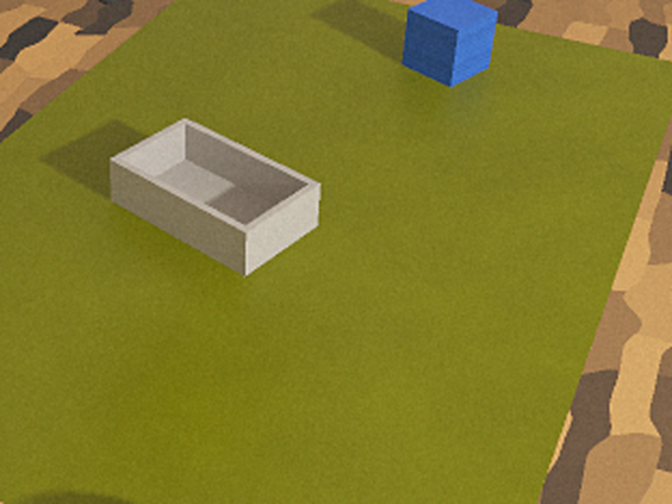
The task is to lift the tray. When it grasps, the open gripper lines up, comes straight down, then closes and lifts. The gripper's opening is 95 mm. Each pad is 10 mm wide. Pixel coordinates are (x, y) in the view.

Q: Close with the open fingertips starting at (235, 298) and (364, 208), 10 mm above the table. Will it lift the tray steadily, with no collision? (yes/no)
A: no
